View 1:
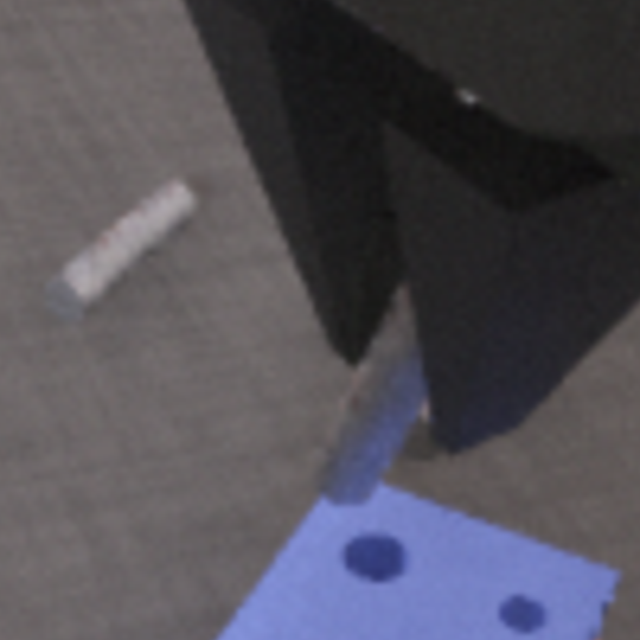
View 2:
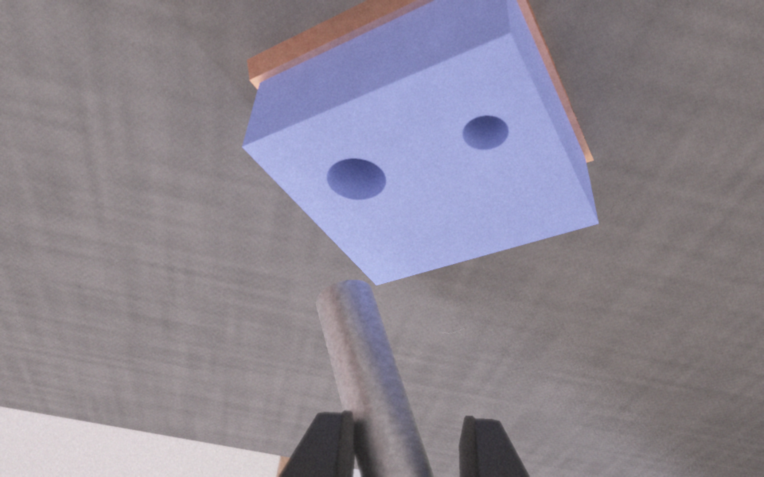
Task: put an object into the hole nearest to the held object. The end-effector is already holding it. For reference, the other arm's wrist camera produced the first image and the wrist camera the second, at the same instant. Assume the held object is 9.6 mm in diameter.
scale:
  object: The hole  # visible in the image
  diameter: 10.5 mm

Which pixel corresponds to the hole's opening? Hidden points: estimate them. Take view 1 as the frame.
(376, 557)
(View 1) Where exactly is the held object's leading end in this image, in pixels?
(342, 477)
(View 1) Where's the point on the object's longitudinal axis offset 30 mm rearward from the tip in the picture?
(413, 346)
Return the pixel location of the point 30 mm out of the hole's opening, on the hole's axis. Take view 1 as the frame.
(401, 400)
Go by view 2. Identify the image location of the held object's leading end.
(344, 297)
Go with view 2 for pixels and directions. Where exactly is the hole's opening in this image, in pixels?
(356, 179)
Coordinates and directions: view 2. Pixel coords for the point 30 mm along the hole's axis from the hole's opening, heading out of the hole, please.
(340, 328)
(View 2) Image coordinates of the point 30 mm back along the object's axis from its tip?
(396, 472)
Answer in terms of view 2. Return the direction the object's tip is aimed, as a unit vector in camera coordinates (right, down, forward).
[-0.27, -0.75, 0.60]
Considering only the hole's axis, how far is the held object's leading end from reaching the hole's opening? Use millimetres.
19 mm
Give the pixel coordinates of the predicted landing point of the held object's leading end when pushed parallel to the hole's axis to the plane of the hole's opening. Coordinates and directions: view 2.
(353, 209)
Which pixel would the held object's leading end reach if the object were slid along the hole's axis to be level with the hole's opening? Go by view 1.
(330, 573)
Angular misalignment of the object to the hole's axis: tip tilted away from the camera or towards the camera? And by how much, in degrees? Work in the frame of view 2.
away, 2°
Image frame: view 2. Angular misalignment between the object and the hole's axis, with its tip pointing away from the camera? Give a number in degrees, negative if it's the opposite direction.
2
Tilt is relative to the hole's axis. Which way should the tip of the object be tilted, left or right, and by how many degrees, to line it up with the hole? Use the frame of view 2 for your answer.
Right, 19 degrees
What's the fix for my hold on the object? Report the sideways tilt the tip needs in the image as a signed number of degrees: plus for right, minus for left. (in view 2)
19°
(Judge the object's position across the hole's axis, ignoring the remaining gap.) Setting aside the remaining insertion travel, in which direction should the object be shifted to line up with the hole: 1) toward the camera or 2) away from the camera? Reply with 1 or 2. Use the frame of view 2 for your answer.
1
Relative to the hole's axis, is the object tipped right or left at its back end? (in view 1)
right
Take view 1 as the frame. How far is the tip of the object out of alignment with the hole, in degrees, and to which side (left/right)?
13 degrees, left
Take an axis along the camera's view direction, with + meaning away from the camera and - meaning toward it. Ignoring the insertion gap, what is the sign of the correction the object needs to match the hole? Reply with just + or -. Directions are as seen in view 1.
+
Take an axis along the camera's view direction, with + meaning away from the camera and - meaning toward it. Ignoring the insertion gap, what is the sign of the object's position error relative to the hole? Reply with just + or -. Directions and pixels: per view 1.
-
